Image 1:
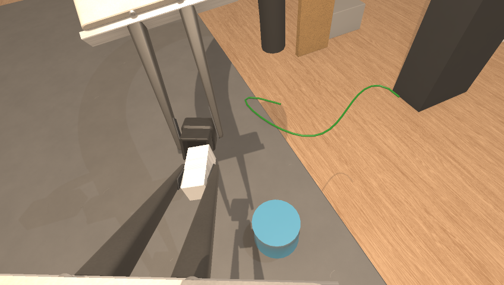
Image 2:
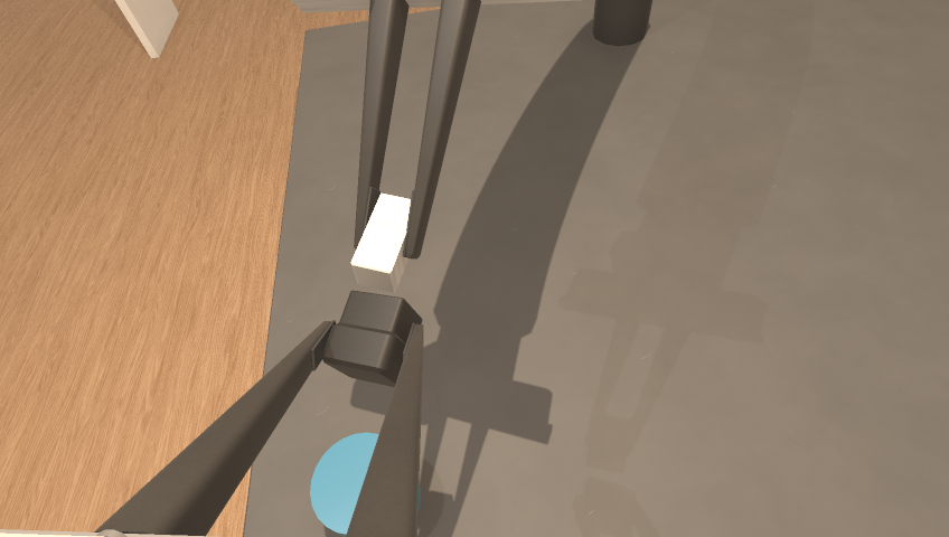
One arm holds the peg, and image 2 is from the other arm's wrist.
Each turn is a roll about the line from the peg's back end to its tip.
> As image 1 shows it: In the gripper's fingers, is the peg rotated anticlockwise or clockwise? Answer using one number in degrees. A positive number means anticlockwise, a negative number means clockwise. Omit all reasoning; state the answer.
13
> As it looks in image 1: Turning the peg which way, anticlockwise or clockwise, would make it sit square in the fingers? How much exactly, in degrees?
Clockwise, 13 degrees
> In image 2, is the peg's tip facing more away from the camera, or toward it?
Toward
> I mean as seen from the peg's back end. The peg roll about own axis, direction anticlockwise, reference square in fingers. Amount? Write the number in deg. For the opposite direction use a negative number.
13
